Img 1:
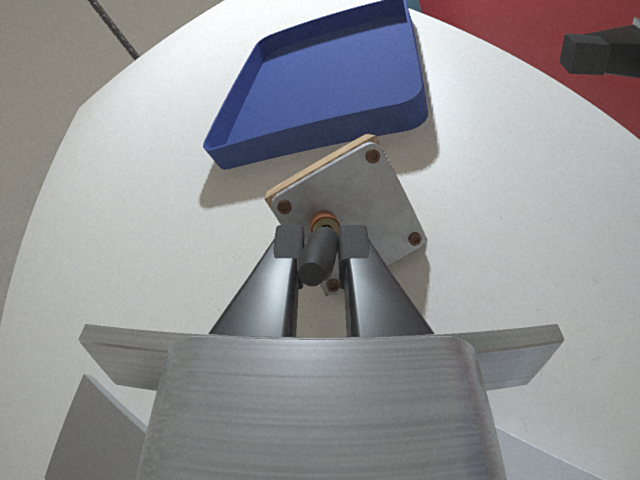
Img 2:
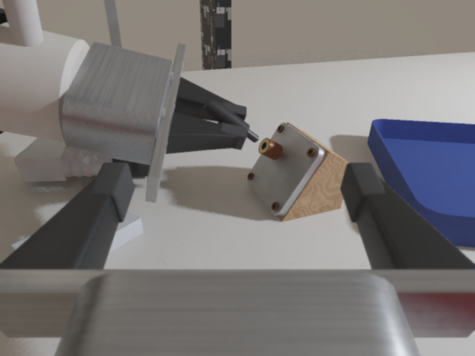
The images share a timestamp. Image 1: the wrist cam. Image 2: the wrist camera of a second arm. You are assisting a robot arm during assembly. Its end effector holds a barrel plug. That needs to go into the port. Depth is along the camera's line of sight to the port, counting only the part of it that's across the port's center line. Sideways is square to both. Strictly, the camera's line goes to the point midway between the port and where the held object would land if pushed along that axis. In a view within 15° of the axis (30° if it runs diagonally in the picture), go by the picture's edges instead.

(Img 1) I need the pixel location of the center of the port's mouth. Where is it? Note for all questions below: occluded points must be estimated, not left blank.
(326, 231)
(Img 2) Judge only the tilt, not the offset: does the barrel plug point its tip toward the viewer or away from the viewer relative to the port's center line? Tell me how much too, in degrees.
Toward, 7.7°
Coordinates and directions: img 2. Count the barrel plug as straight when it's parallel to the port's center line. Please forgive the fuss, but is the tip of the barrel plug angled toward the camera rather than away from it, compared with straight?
Yes
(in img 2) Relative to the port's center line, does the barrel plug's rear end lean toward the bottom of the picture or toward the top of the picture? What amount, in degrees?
Up, 8.8°
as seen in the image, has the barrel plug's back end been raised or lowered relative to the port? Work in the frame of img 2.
it's been raised.
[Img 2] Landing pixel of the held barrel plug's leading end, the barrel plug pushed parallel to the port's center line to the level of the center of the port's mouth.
(265, 144)
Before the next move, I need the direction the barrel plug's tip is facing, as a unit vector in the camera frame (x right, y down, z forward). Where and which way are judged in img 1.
[0.11, -0.27, 0.96]
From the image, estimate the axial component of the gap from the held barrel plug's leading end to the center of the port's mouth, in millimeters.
8 mm
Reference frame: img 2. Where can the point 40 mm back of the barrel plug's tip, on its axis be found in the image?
(209, 105)
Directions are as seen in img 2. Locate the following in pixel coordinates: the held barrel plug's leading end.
(256, 140)
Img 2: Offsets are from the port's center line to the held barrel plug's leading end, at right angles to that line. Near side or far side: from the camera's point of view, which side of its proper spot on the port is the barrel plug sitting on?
Near side
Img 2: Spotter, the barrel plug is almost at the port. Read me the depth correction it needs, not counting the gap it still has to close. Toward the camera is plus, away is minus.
-1 mm
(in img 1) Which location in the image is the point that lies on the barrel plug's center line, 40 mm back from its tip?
(312, 271)
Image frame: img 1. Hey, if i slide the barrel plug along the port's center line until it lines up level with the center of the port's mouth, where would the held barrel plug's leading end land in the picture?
(325, 227)
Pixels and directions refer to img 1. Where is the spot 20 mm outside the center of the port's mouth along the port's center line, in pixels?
(331, 248)
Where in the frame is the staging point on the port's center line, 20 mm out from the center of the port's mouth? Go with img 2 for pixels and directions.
(241, 134)
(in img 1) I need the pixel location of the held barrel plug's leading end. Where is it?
(327, 233)
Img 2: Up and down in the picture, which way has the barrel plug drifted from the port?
Up
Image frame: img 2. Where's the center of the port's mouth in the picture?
(264, 145)
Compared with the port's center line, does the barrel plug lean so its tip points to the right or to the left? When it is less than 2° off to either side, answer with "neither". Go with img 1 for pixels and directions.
Right
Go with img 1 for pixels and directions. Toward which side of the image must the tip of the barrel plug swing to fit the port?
Left
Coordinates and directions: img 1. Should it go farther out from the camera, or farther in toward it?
Farther out from the camera, 2 mm.
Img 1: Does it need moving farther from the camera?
Yes.
